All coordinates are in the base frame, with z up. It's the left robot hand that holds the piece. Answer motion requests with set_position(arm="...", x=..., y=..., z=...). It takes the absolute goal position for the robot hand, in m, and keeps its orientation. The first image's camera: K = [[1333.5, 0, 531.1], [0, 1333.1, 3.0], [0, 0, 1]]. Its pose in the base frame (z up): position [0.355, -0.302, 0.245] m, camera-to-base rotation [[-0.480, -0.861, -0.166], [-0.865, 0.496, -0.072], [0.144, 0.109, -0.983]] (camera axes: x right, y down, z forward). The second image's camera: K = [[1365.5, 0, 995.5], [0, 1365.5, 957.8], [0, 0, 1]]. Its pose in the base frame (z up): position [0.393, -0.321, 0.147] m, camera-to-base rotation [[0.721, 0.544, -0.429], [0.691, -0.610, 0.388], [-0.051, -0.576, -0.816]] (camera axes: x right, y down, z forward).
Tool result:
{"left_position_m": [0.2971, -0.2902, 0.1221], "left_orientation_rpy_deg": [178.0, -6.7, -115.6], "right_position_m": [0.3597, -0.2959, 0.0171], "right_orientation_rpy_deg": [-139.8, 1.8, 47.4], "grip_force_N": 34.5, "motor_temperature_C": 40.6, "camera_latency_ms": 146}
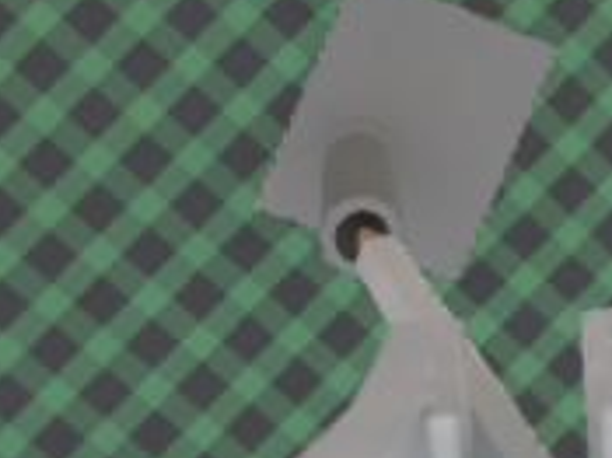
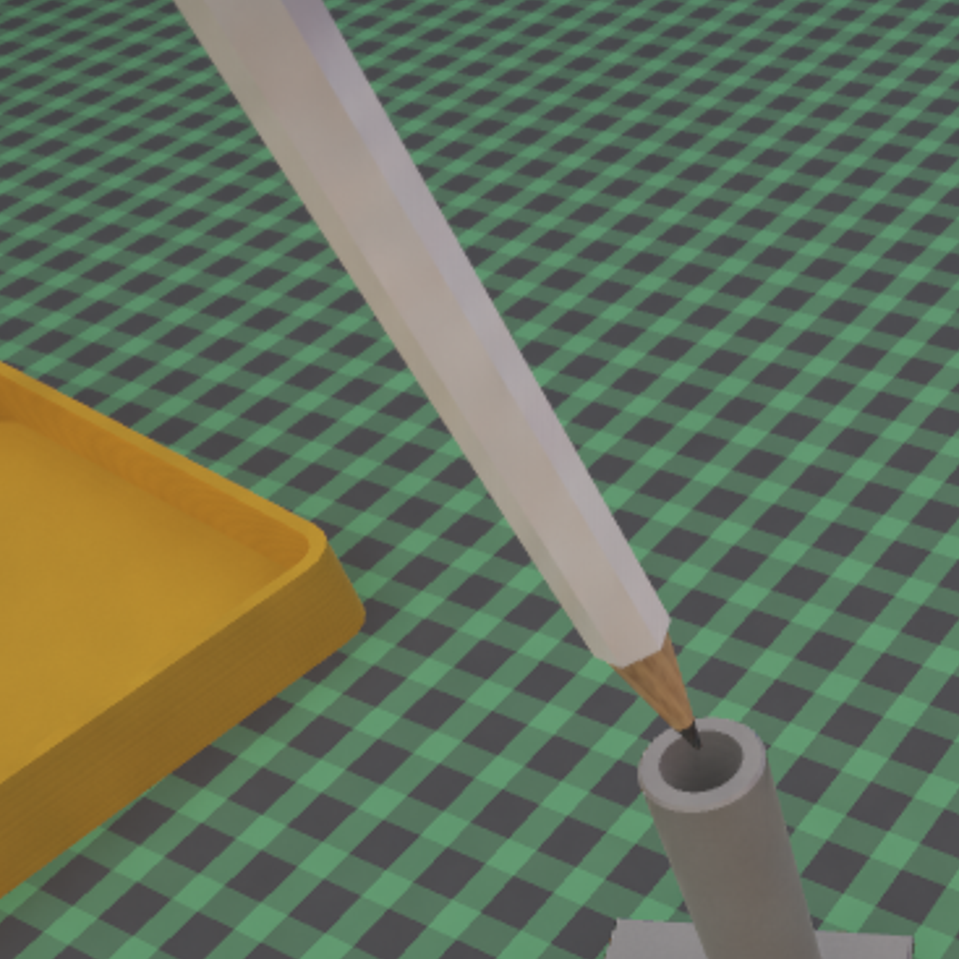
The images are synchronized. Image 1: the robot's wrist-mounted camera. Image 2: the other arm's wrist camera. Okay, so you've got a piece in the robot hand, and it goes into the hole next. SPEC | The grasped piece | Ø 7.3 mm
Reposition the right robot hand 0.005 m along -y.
set_position(arm="right", x=0.3597, y=-0.3009, z=0.0171)
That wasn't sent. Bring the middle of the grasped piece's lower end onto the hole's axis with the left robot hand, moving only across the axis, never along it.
set_position(arm="left", x=0.2946, y=-0.2891, z=0.1221)
